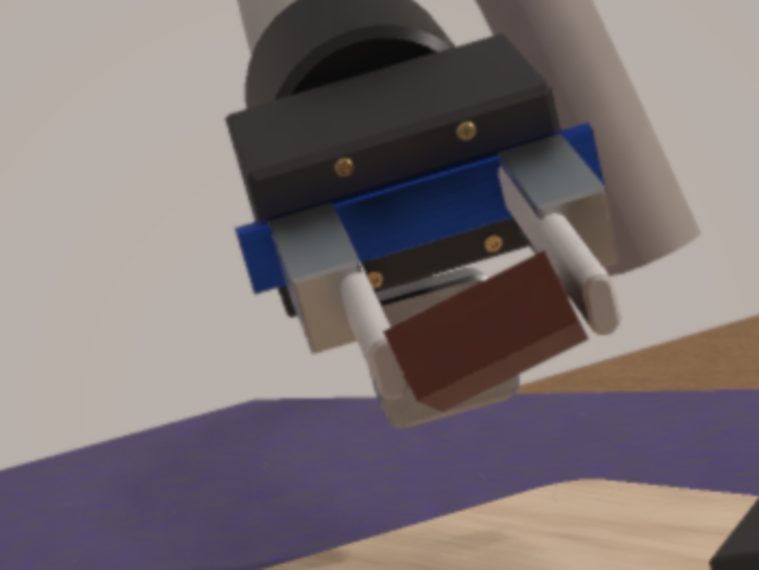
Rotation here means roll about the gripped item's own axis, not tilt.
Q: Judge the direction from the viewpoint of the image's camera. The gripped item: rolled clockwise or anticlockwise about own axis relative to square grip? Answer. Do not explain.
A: anticlockwise

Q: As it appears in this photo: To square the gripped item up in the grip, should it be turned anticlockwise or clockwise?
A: clockwise

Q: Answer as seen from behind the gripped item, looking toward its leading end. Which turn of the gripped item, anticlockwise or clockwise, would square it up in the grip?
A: anticlockwise
